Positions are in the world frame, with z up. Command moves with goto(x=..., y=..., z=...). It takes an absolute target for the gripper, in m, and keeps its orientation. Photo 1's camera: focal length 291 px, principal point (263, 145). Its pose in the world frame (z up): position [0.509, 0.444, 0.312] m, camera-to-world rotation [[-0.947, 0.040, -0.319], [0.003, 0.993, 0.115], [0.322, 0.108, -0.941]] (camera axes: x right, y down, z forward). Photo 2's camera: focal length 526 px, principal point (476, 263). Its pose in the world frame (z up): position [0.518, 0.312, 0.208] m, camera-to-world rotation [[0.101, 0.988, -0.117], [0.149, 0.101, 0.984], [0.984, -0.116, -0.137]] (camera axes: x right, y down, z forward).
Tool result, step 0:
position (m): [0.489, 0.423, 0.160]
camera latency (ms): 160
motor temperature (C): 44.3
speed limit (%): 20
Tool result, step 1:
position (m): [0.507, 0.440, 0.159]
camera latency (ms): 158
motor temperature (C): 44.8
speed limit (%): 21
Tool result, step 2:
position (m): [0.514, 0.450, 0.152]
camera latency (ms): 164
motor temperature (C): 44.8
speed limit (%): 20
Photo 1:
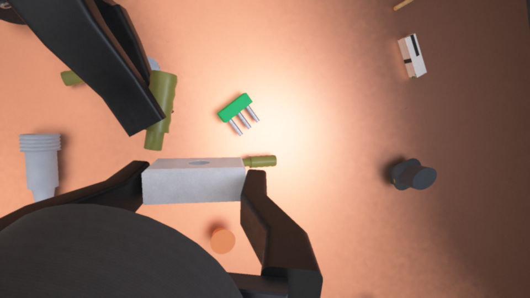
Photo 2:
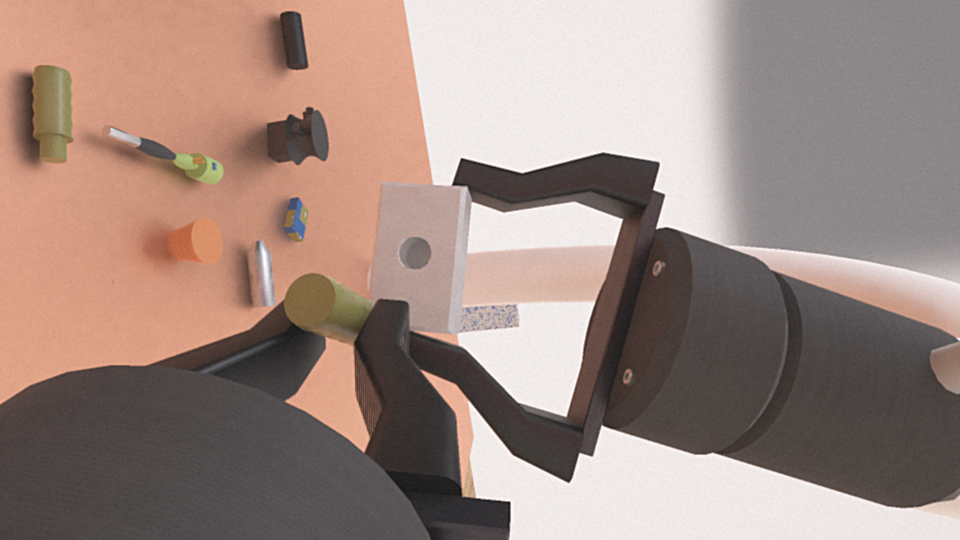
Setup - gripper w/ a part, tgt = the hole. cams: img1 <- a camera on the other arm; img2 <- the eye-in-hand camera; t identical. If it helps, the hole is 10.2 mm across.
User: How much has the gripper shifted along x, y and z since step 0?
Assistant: [0.025, 0.027, -0.008]
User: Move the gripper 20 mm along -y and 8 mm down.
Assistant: goto(x=0.514, y=0.430, z=0.144)
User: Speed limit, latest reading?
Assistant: 20%
